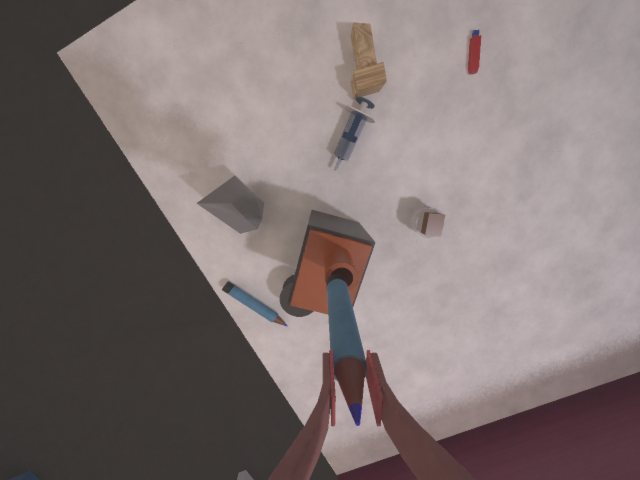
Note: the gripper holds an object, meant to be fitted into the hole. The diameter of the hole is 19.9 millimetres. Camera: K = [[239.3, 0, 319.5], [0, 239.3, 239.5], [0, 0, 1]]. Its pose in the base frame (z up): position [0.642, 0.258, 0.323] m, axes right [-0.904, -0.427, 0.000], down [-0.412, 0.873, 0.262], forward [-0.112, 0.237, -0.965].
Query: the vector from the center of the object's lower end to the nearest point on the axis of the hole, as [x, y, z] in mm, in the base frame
[-2.5, -5.4, 0.0]

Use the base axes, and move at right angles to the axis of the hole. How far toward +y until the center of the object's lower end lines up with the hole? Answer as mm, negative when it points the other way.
-5.4

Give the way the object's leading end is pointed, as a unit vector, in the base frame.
[0.00, 0.00, -1.00]

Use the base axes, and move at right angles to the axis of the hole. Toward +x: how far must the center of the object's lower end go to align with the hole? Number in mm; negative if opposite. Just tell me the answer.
-2.5

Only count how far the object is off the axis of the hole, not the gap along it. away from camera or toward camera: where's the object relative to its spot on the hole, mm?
away from camera, 2.9 mm

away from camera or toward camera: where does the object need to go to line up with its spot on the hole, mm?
toward camera, 2.9 mm

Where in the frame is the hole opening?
(341, 278)

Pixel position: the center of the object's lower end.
(336, 282)

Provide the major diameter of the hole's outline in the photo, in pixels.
23 px

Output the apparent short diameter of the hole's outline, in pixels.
21 px

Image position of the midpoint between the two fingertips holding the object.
(349, 362)

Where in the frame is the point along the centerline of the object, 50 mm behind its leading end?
(341, 315)

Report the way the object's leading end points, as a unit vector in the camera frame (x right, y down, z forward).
[0.00, -0.26, 0.97]

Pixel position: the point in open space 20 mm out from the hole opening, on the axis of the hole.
(343, 288)

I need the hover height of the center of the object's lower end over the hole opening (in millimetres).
0.3 mm

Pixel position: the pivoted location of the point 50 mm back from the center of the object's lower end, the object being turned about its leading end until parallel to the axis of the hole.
(341, 315)

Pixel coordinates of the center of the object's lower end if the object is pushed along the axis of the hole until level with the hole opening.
(336, 282)
